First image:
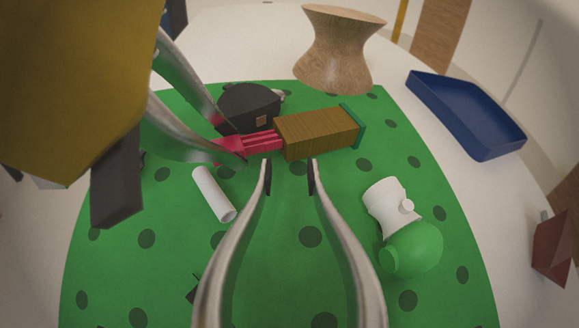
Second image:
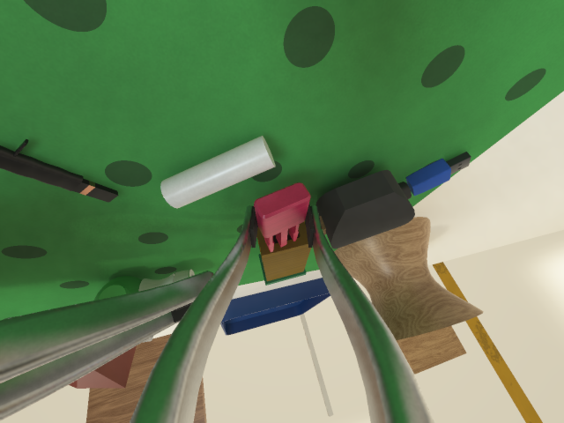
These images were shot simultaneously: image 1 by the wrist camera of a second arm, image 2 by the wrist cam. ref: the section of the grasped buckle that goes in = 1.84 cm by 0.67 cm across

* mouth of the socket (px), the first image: (279, 139)
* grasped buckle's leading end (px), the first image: (278, 138)
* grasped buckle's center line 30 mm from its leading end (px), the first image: (237, 147)
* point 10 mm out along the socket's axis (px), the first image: (266, 142)
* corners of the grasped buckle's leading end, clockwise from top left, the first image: (274, 129), (282, 140), (282, 148), (274, 136)
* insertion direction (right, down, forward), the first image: [0.92, -0.25, 0.28]
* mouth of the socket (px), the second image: (283, 235)
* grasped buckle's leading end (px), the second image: (281, 241)
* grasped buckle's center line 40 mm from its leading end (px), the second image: (282, 208)
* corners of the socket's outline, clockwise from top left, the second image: (265, 233), (297, 225), (300, 237), (268, 245)
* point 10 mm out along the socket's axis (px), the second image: (283, 227)
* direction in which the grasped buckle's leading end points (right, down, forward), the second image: [-0.02, 0.46, 0.89]
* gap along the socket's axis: 1.9 mm
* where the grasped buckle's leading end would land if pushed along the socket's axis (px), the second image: (281, 242)
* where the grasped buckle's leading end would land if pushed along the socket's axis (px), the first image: (280, 137)
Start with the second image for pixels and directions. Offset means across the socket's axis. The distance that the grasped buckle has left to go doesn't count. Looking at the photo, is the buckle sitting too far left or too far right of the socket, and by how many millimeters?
Too far left, 1.2 mm
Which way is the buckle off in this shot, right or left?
It's off to the left.
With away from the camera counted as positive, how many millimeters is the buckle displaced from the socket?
-4.8 mm
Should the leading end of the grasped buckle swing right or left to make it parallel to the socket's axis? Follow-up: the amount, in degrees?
right, 1 deg
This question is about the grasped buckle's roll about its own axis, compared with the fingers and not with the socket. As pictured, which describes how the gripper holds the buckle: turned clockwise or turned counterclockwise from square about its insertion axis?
It's held turned counterclockwise from square.
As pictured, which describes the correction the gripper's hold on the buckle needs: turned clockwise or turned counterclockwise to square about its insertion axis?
It needs to be turned clockwise.
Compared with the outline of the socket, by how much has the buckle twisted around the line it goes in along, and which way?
Anticlockwise, 11°.
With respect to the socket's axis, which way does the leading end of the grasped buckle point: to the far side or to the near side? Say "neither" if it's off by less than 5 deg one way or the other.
neither
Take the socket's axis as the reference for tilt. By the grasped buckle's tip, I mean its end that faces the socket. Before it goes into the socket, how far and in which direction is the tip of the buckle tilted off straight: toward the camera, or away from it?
2° away from the camera
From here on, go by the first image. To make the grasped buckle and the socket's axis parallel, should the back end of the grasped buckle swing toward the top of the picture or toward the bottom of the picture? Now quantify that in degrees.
down, 1 deg
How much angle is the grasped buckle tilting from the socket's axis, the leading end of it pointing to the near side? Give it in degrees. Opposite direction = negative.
-1
